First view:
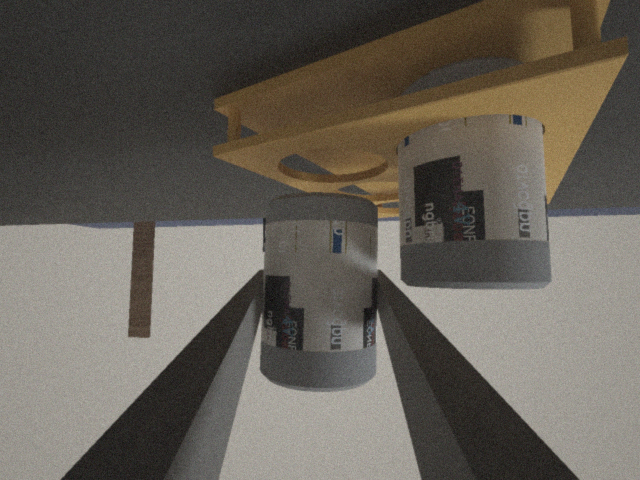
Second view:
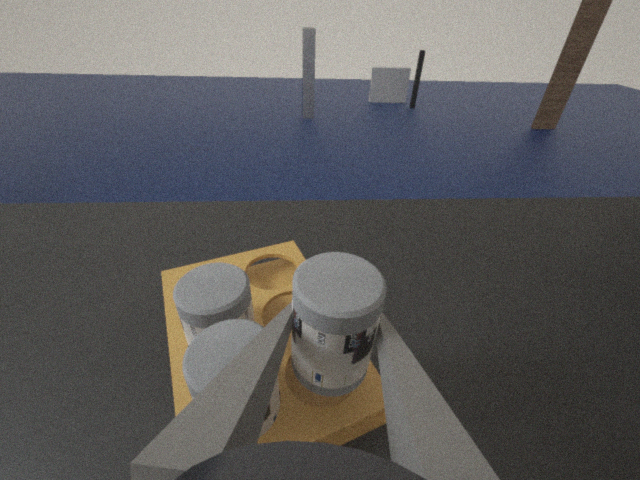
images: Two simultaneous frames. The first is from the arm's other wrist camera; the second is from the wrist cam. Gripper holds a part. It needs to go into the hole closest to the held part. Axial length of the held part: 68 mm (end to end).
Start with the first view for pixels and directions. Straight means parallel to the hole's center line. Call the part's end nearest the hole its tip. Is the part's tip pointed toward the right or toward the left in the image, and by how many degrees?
Toward the right, 2°
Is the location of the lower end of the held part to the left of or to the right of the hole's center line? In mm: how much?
4.4 mm left
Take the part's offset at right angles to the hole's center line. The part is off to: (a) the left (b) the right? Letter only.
a
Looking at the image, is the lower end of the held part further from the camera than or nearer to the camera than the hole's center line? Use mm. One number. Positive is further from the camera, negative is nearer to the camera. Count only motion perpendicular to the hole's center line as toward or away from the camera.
-3.8
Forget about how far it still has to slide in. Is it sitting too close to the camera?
Yes
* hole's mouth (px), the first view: (332, 168)
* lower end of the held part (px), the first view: (322, 203)
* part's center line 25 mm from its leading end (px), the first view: (320, 264)
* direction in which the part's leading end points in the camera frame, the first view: [0.03, -1.00, 0.09]
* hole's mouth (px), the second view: (321, 370)
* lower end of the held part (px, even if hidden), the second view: (329, 361)
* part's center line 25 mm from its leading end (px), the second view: (332, 335)
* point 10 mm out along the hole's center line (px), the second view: (322, 361)
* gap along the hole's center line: 16.2 mm
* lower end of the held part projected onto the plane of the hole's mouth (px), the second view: (328, 376)
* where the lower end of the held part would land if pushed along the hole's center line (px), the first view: (322, 165)
